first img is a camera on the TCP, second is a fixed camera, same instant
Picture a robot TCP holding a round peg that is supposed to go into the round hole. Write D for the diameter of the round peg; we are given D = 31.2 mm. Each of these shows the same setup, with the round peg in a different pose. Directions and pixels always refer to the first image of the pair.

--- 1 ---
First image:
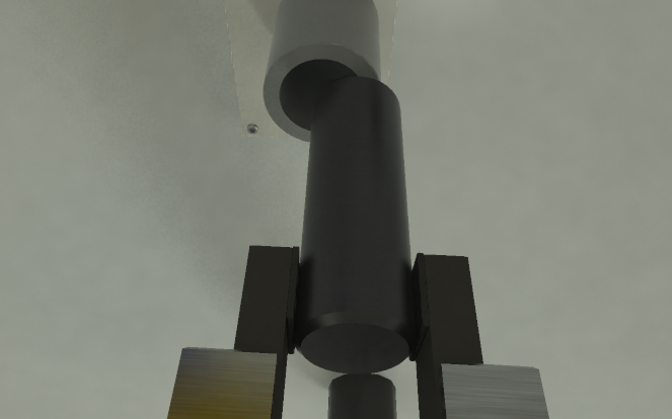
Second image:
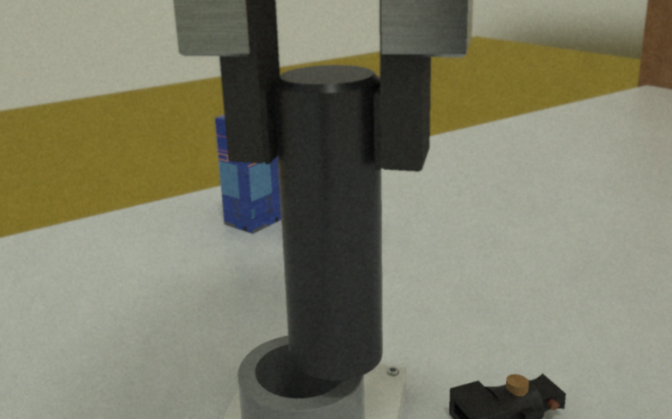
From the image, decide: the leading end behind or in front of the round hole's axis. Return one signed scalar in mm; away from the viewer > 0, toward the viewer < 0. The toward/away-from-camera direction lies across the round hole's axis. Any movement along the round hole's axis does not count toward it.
+0.3

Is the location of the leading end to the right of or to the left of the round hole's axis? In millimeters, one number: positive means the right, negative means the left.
+12.6

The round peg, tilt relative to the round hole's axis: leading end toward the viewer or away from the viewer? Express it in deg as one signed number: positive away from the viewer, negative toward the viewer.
0.0
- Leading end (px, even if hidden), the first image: (356, 111)
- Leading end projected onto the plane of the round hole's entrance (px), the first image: (356, 99)
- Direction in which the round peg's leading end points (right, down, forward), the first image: [0.06, -0.81, 0.59]

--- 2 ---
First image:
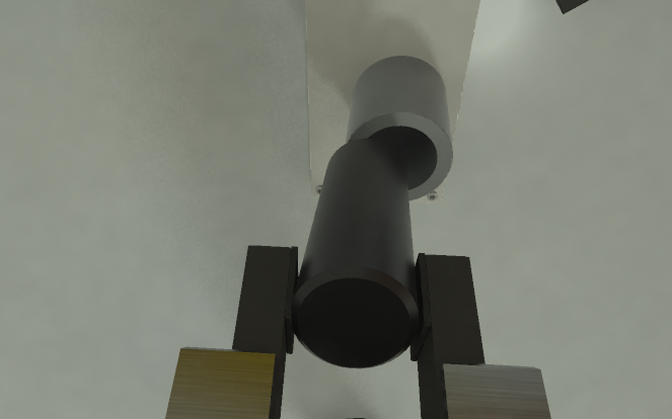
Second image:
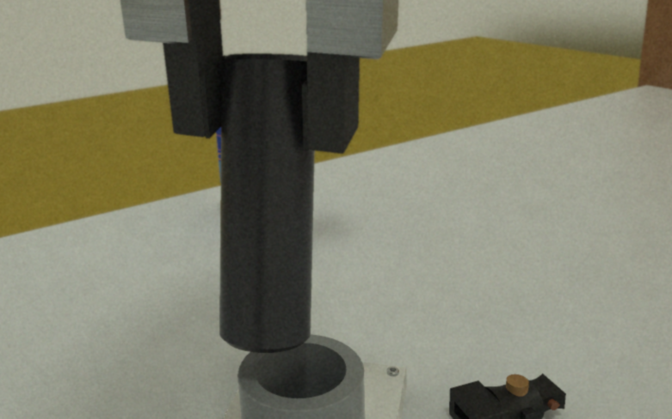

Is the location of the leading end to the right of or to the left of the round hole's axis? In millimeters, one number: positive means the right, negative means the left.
-12.0

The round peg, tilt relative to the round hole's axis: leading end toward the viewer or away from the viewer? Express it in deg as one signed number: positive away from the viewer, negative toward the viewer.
+13.9
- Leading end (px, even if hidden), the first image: (365, 175)
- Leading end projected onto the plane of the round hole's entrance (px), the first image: (367, 159)
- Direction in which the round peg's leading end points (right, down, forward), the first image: [0.13, -0.53, 0.84]
